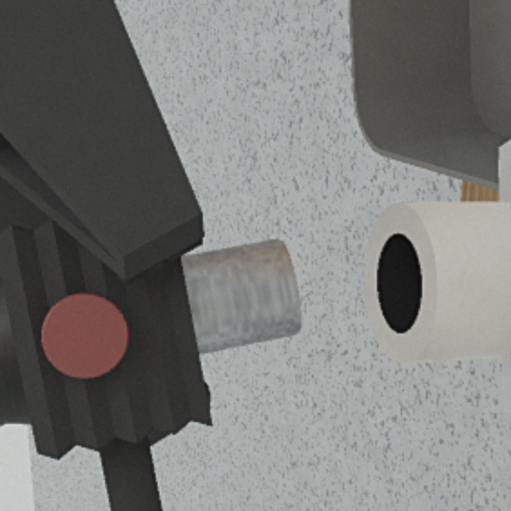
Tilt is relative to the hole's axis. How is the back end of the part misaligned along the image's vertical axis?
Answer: Tilted down
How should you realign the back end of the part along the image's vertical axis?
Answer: Tilt it up
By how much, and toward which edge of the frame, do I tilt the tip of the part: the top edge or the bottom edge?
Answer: 9° toward the bottom edge
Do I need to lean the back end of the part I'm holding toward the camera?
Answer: Yes.
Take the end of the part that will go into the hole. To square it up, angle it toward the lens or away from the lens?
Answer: Away from the lens
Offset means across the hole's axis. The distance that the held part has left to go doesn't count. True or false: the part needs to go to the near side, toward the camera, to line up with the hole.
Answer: False
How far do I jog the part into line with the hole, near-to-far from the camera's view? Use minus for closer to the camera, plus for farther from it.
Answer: +5.4 mm
